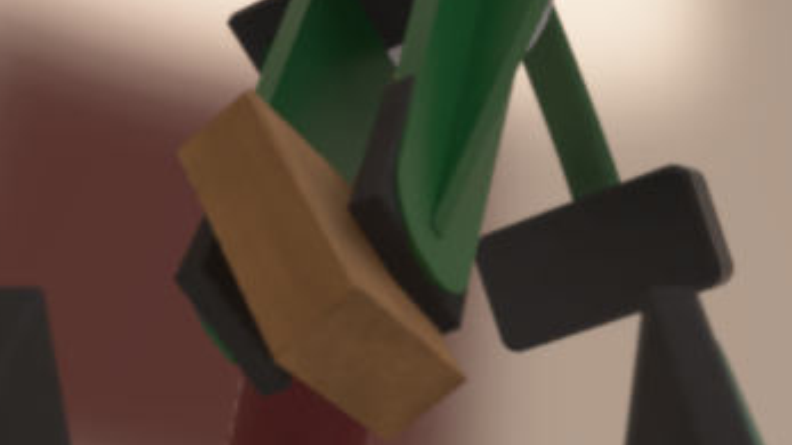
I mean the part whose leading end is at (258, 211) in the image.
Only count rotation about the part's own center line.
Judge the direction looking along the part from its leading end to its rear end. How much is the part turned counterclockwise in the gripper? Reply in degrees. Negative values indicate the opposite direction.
22
